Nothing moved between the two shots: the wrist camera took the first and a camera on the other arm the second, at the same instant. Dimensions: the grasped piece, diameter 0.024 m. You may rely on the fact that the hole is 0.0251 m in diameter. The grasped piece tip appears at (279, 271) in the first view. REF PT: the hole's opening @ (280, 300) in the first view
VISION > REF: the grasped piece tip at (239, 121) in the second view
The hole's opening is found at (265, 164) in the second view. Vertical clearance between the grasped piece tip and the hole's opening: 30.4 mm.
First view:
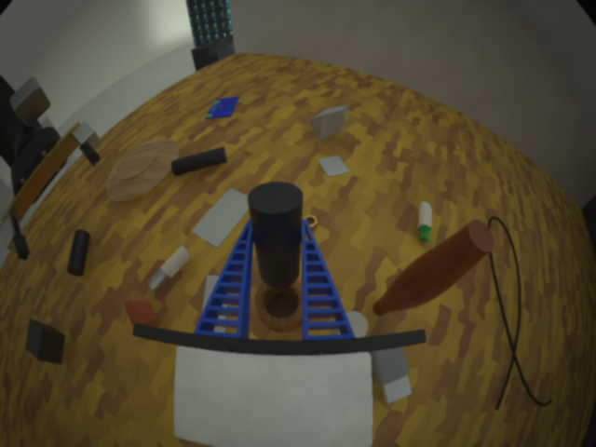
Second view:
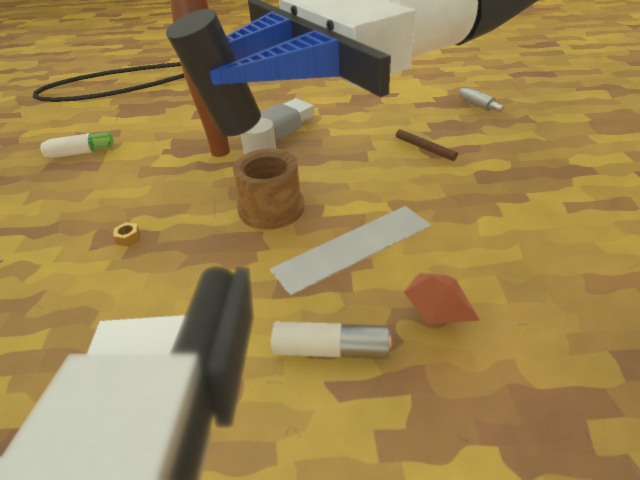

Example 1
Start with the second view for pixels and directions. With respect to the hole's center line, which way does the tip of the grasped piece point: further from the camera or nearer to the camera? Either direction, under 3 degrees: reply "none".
further

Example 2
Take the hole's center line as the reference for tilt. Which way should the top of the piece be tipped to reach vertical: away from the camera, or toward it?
away

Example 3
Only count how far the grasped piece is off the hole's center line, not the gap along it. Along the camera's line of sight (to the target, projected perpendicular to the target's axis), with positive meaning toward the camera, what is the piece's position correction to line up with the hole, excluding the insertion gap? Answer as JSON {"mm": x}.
{"mm": -3.6}

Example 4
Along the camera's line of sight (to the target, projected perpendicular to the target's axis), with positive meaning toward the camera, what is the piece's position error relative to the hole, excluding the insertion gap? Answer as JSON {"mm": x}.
{"mm": 3.6}

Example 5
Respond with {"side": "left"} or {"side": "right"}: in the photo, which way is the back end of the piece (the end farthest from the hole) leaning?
{"side": "left"}
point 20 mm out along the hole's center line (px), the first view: (279, 292)
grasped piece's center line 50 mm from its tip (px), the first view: (275, 202)
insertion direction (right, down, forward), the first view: [0.00, 0.50, 0.87]
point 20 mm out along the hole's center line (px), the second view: (260, 133)
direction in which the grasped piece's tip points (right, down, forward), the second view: [0.28, 0.62, 0.73]
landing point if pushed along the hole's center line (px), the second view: (248, 170)
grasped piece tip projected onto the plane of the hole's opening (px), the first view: (282, 285)
